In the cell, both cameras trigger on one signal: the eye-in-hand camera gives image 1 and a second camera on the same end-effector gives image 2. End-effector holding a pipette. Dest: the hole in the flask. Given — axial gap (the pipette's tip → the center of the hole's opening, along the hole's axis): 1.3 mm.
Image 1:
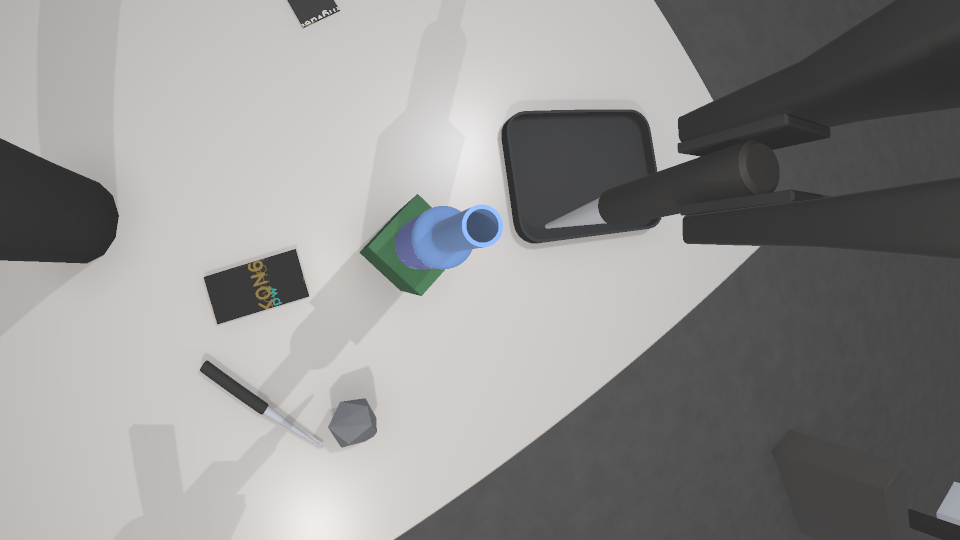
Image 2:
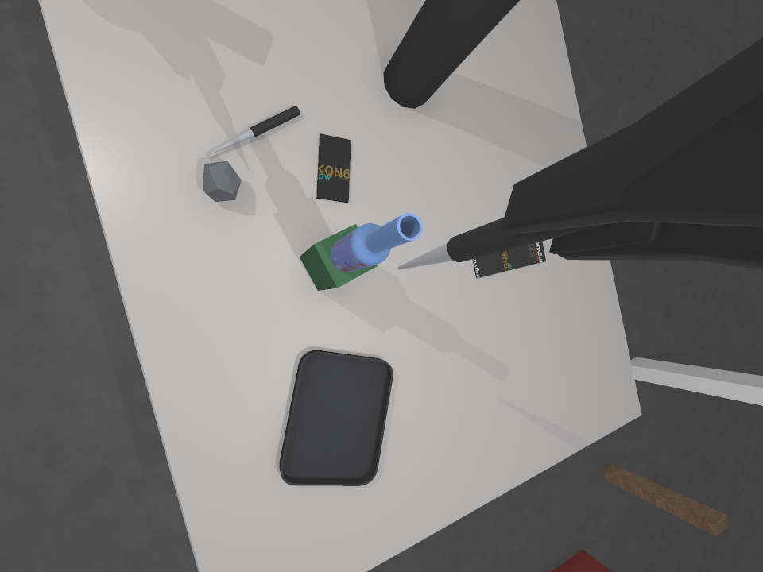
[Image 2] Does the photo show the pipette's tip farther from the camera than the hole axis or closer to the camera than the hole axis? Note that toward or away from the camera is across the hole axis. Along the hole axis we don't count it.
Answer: Closer
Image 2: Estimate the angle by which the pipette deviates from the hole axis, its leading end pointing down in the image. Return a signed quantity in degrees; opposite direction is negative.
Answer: 2.3
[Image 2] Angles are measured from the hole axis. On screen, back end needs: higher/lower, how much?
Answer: Lower, 2.3°
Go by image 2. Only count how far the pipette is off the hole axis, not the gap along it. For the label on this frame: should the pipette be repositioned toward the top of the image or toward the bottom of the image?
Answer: Top
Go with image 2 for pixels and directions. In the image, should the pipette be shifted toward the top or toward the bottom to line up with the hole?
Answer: Toward the top
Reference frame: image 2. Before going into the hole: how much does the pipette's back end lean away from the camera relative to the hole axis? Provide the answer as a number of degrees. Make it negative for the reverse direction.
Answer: 2.8
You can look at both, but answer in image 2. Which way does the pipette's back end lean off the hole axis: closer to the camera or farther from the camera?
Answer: Farther
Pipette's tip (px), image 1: x=546, y=226
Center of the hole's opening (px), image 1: x=482, y=225
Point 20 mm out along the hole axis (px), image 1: x=500, y=220
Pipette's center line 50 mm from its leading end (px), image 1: x=606, y=209
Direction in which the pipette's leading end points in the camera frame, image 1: [-0.22, 0.02, 0.98]
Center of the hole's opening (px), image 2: x=410, y=226
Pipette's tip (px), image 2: x=398, y=268
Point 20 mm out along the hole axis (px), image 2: x=426, y=218
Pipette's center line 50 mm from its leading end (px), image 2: x=450, y=251
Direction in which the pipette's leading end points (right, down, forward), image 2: [-0.38, 0.09, 0.92]
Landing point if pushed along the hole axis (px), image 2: x=397, y=268
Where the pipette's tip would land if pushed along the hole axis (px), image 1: x=545, y=226
